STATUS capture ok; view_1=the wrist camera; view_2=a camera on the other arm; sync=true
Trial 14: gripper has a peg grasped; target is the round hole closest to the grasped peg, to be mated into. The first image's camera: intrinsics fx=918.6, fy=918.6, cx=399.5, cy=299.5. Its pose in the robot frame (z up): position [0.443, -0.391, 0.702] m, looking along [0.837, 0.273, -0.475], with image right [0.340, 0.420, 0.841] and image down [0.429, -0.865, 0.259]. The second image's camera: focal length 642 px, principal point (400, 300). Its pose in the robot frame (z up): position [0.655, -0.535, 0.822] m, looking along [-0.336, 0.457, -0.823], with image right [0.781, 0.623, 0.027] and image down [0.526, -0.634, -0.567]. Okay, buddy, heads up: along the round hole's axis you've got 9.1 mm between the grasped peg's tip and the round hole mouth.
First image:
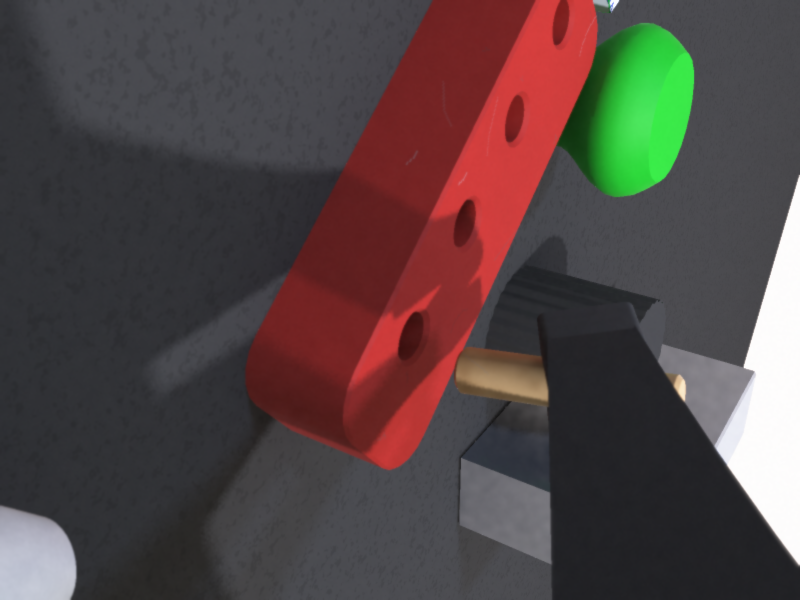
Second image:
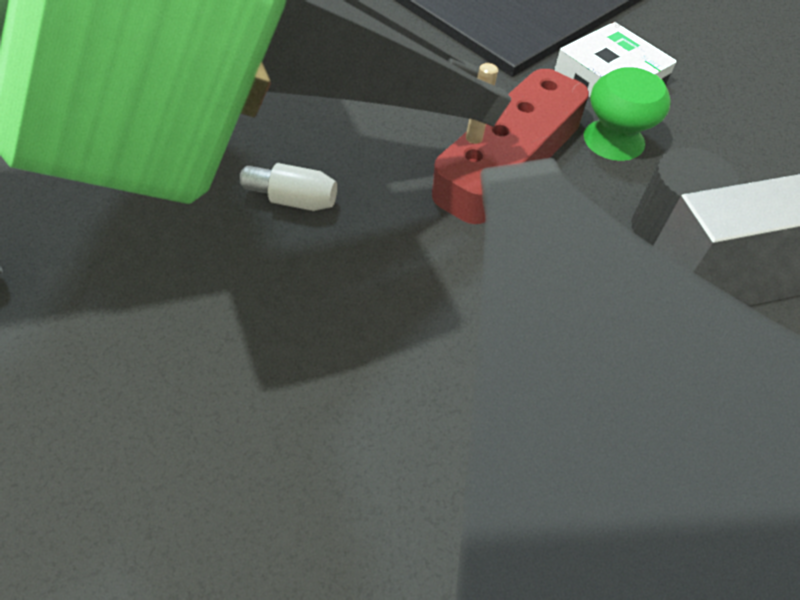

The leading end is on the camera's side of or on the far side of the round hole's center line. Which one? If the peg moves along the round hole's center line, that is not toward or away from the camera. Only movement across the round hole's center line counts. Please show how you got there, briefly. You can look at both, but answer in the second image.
The second image: leading end at (473, 139), round hole at (474, 154)
The first image: leading end at (461, 369), round hole at (414, 337)
Let g be the gap along the axis, d the offset away from the second image's camera, and s the offset to the right in the second image
s ≈ -1.1 mm
In the second image it looks 5.4 mm out along the axis: 0.74 g + 0.67 d = 5.4
In the first image it looks 2.2 mm across the axis (down is positive): -0.98 d - 0.22 s = 2.2
Solving: g = 9.1 mm, d = -2.0 mm
Final answer: Camera's side
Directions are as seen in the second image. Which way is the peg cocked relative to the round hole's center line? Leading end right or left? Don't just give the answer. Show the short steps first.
Leading end at (473, 139)
30 mm back along its center line: (489, 68)
If it were straight, that would be at (484, 74)
The difference has a component of 3.9 px right
At about 2.8 px/mm, that's 3.9 / 2.8 = 1.4 mm
Its tail end leans asin(1.4 / 30) = 3° that way, so its leading end points left
Final answer: Left
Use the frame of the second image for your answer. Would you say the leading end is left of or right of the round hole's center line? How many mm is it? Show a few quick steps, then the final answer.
Leading end at (473, 139), round hole at (474, 154)
Gap along the axis ≈ 9.1 mm
Pushed straight in, it lands at (471, 157)
Its miss has a component of 2.8 px left
Scale that way ≈ 2.46 px/mm
Offset = 2.8 / 2.46 = 1.1 mm
Final answer: Left, 1.1 mm
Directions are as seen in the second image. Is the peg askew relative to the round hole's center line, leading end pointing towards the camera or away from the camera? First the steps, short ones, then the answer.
Leading end at (473, 139)
30 mm back along its center line: (489, 68)
If it were straight, that would be at (484, 74)
The difference has a component of 8.3 px away from the camera
At about 1.72 px/mm, that's 8.3 / 1.72 = 4.8 mm
Its tail end leans asin(4.8 / 30) = 9° that way, so its leading end points towards the camera
Final answer: Towards
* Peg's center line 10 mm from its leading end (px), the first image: (528, 379)
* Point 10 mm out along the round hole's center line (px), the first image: (474, 357)
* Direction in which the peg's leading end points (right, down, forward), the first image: [-0.89, -0.10, 0.45]
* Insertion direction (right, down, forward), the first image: [-0.84, -0.26, 0.47]
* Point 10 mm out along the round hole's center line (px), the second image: (477, 135)
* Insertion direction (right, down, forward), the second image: [-0.03, 0.57, 0.82]
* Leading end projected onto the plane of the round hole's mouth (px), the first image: (407, 351)
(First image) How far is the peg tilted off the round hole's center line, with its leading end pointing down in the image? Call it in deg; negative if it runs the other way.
10
